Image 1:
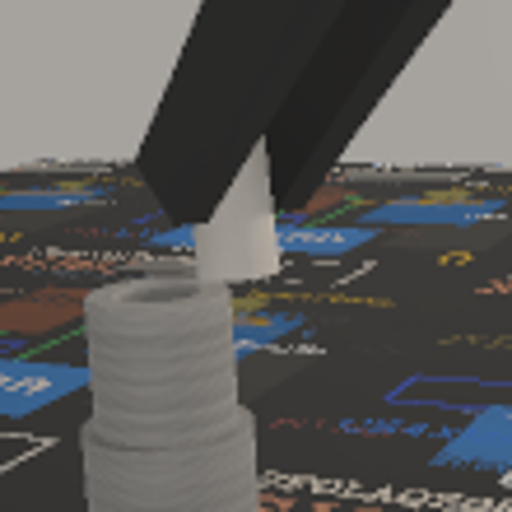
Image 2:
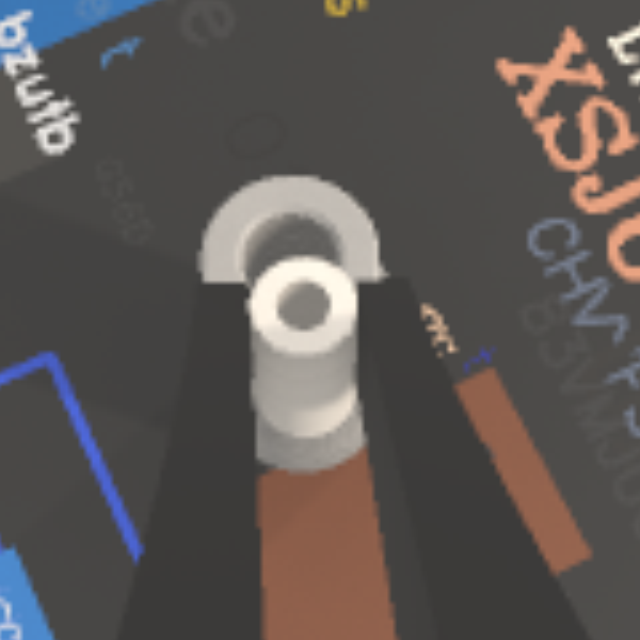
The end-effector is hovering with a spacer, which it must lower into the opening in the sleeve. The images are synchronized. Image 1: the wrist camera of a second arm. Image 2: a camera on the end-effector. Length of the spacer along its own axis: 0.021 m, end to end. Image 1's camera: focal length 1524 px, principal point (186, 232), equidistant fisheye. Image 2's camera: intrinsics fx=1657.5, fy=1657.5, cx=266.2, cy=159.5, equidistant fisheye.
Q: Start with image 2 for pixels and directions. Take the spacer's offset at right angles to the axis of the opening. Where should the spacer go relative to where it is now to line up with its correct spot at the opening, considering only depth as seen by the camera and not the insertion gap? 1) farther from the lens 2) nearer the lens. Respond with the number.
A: 1
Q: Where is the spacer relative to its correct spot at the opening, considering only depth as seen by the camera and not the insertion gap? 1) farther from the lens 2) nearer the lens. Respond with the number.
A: 2
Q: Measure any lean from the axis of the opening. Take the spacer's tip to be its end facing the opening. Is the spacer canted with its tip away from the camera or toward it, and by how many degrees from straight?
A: Tip toward the camera, 6°
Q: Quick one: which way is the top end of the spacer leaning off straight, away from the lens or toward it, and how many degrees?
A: Away from the lens, 6°
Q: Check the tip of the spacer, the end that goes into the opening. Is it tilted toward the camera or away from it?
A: Toward the camera
